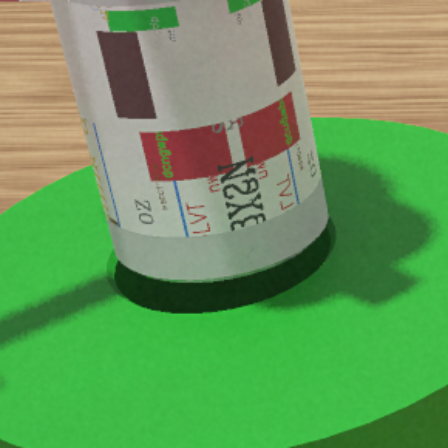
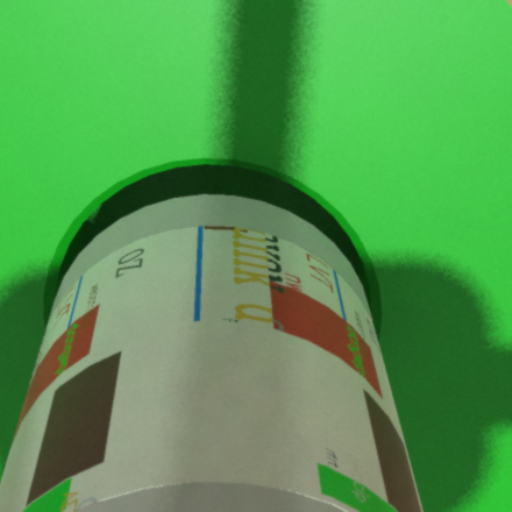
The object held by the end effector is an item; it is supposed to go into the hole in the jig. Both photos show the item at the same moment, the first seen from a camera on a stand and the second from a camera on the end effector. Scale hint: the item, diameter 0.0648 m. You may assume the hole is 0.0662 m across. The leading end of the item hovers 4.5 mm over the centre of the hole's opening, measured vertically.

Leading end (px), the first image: [223, 234]
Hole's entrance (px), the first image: [222, 250]
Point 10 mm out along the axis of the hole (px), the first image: [215, 222]
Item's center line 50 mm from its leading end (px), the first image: [189, 82]
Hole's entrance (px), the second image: [212, 317]
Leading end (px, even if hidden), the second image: [212, 335]
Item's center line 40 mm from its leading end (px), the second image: [210, 461]
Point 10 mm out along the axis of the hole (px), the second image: [209, 341]
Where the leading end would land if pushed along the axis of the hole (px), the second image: [213, 325]
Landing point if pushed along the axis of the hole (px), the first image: [226, 247]
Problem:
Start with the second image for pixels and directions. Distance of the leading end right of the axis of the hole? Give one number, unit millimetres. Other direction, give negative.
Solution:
+0.4
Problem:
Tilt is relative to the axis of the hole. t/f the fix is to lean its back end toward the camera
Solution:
true
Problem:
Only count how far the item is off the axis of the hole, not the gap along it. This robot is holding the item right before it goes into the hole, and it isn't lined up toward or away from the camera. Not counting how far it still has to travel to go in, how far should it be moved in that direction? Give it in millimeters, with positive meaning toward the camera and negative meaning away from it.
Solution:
+1.7 mm
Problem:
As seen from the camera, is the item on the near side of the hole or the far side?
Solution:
far
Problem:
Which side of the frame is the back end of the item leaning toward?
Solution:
Right
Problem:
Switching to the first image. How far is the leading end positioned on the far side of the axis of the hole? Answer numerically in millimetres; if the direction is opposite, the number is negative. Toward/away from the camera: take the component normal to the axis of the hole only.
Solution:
+0.9
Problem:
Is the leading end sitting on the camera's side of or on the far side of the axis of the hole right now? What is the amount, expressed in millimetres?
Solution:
Far side, 0.9 mm
